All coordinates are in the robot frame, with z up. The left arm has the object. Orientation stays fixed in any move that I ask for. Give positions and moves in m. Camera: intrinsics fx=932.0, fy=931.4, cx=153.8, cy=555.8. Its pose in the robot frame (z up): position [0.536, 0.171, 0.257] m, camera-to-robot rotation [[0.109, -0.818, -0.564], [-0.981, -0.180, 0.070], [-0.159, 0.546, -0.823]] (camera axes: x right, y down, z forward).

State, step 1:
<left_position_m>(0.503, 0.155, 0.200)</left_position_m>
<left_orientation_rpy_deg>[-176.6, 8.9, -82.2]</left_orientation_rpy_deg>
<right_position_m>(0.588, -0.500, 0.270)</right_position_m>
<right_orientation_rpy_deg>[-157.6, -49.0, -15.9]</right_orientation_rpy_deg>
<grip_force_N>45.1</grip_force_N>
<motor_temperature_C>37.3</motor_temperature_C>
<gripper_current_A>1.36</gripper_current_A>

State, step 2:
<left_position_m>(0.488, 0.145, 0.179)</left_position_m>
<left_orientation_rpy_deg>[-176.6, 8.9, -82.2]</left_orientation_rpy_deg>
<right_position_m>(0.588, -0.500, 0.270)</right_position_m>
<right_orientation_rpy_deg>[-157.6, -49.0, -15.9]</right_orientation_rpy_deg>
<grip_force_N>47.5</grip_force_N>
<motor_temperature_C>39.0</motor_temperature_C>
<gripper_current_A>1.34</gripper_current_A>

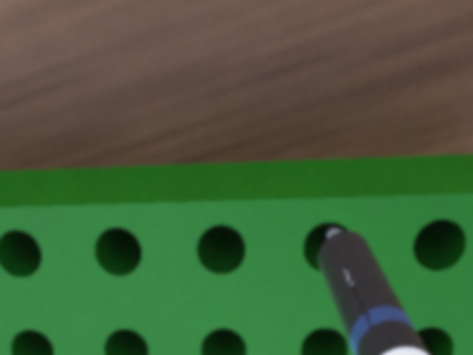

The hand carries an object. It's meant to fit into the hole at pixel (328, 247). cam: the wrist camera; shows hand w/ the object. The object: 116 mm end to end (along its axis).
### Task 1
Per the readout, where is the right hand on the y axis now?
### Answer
-0.500 m
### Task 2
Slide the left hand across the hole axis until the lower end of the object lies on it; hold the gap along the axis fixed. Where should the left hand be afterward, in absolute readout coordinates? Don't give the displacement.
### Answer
(0.475, 0.143, 0.179)
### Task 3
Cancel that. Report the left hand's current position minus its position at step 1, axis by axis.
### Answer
(-0.015, -0.010, -0.021)
